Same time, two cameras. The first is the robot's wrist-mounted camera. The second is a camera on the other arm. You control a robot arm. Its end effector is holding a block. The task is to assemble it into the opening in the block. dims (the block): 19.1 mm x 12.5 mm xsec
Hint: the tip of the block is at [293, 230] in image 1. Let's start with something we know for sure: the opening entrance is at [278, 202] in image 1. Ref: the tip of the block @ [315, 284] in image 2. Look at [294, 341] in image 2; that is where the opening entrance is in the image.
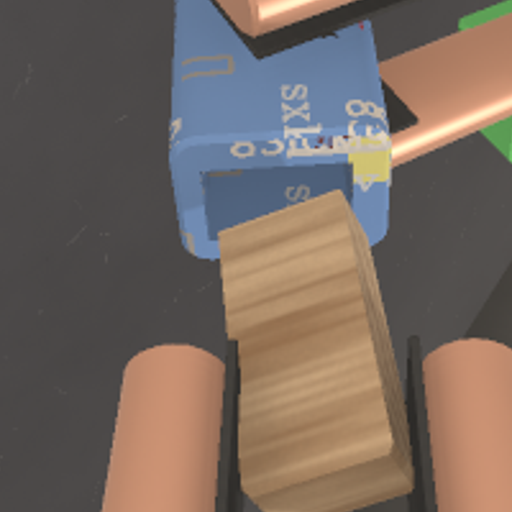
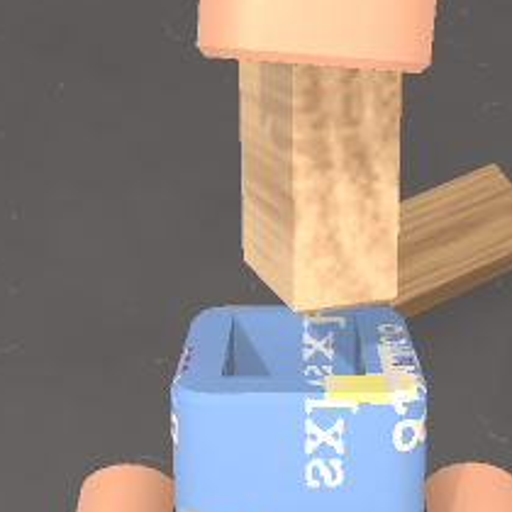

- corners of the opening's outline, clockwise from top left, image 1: [199, 171], [353, 162], [352, 231], [208, 241]
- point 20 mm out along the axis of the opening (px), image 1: [285, 309]
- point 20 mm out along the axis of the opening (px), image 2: [292, 184]
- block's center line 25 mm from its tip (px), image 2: [315, 79]
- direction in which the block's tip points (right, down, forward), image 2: [0.01, 0.96, 0.27]
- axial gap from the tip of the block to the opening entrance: 8.0 mm
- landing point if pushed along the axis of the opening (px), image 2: [316, 347]
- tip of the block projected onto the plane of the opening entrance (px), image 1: [290, 190]

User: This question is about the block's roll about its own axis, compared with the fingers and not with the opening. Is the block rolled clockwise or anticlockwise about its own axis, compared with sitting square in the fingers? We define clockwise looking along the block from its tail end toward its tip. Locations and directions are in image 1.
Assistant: anticlockwise

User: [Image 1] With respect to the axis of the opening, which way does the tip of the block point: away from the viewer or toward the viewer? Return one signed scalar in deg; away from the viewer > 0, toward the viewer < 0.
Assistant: -0.1

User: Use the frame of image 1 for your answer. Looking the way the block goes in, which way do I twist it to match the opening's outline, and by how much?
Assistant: Clockwise, 19.9°

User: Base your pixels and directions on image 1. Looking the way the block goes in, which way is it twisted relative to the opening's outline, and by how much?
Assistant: Counterclockwise, 19.9°

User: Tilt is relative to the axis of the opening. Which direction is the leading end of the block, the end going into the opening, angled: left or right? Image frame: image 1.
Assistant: left

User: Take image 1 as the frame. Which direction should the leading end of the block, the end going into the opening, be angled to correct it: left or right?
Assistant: right

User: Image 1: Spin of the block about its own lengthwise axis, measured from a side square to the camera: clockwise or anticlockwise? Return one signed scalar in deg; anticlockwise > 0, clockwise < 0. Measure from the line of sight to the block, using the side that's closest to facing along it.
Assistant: 15.6

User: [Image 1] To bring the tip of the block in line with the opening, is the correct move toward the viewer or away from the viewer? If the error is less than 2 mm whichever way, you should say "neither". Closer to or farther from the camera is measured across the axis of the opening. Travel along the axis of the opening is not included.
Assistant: away
